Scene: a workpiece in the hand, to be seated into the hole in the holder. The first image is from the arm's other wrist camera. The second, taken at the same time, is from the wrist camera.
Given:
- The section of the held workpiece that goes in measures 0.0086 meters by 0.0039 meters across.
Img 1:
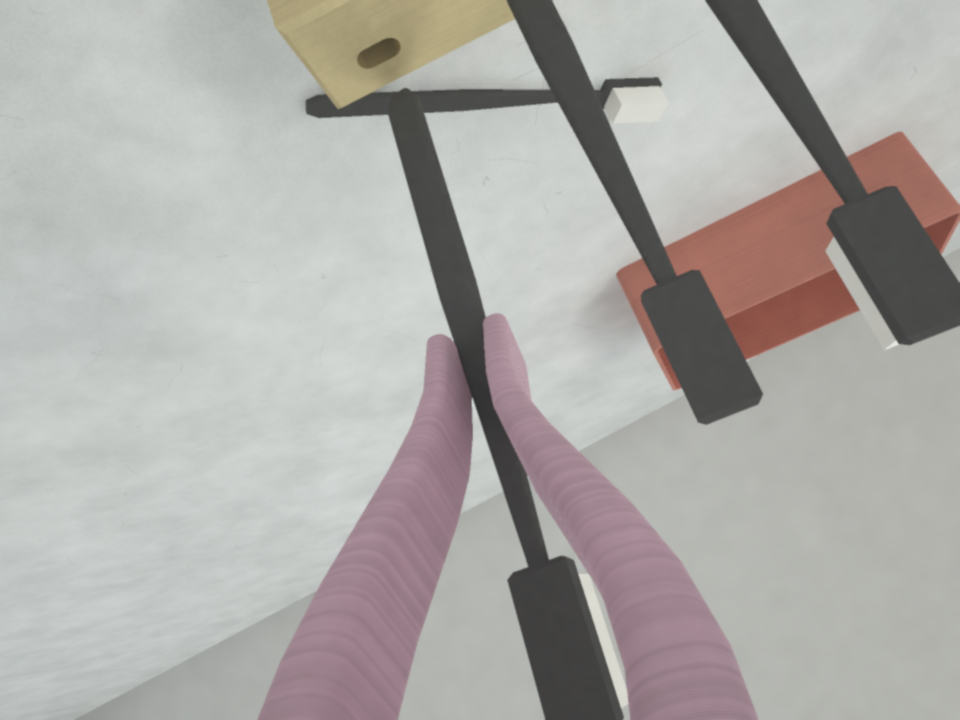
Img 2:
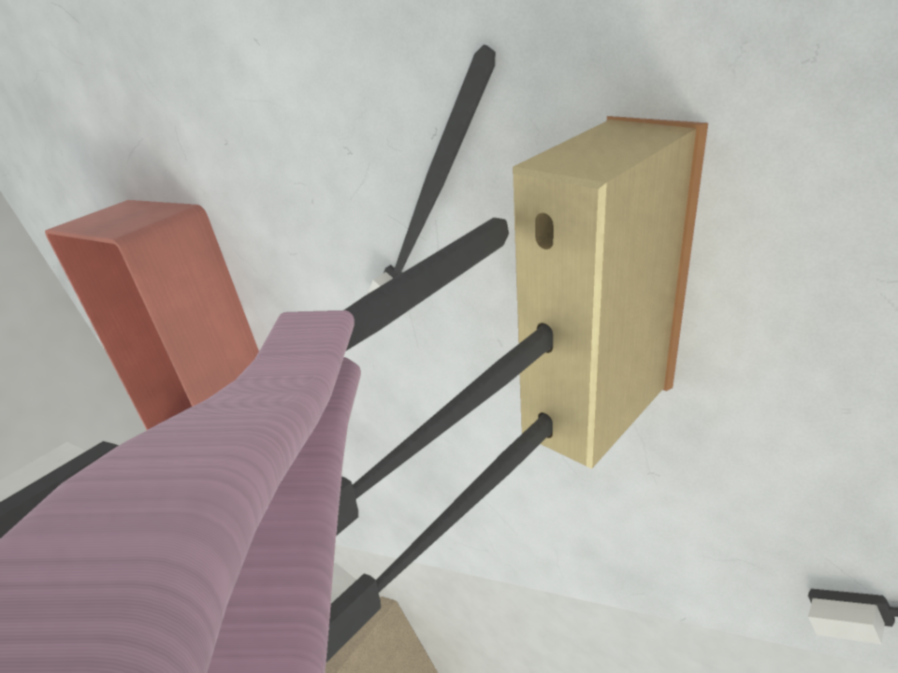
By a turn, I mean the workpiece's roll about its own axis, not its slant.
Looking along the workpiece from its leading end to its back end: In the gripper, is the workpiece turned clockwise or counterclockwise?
Clockwise
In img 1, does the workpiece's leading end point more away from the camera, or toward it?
Away
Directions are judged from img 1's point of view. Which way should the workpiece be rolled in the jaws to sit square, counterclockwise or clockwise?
Clockwise
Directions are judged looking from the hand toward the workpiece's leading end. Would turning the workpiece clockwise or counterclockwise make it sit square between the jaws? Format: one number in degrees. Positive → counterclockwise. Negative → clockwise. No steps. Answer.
-10
